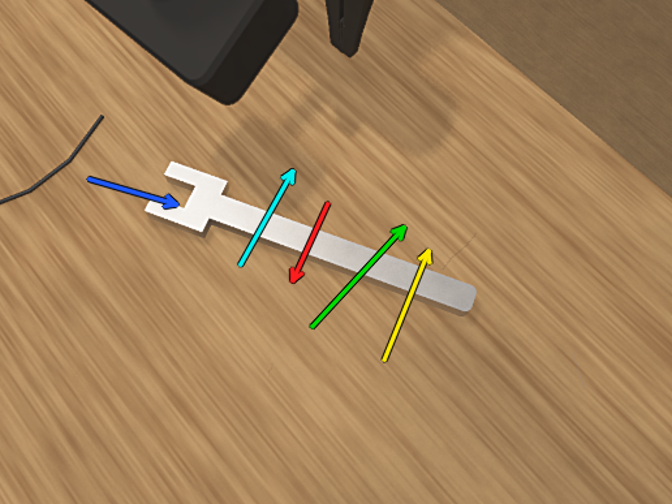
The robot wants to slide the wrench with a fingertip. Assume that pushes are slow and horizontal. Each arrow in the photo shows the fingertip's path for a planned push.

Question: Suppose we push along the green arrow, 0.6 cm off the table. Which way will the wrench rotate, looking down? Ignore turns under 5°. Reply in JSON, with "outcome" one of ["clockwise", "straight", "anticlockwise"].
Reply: {"outcome": "anticlockwise"}
